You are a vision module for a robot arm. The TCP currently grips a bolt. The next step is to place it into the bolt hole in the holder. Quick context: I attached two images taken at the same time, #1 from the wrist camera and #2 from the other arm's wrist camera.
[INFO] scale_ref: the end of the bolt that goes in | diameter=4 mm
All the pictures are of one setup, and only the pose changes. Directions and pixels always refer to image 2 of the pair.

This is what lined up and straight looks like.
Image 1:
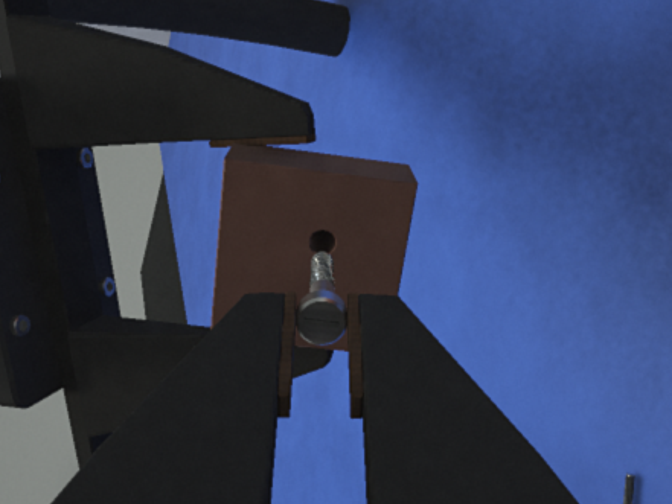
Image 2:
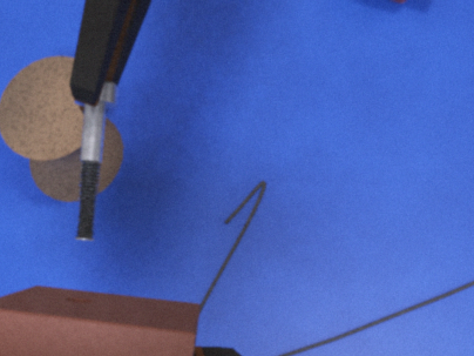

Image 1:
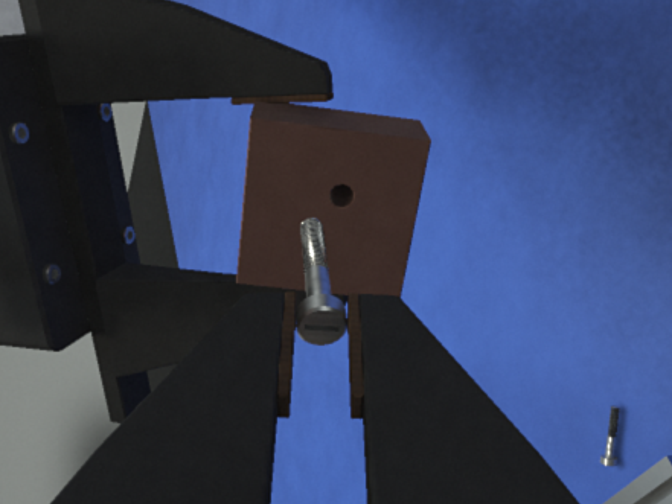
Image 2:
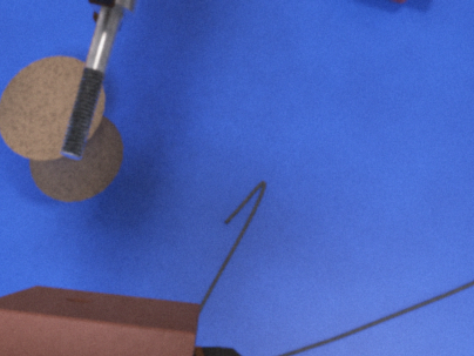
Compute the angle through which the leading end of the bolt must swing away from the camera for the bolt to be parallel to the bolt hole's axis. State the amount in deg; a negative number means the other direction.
2

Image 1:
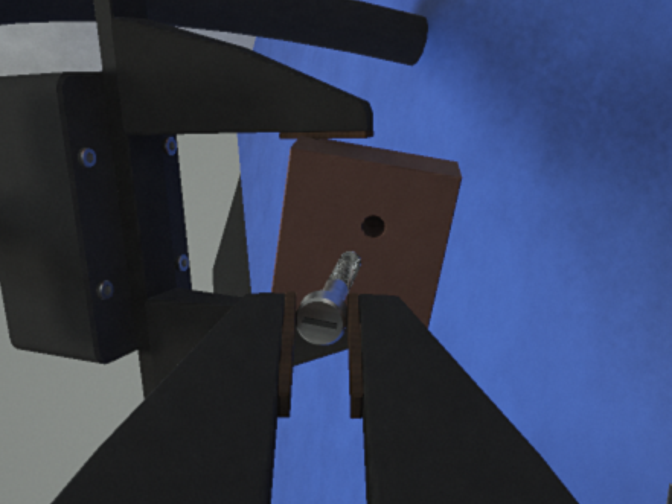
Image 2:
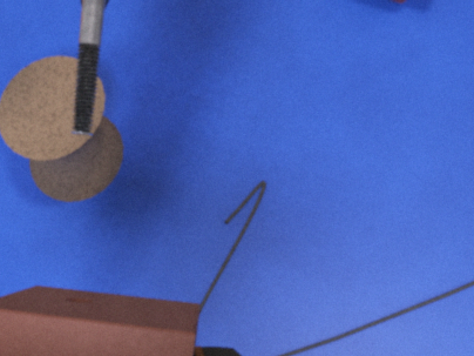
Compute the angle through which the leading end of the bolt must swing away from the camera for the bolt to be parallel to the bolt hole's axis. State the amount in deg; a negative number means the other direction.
-5
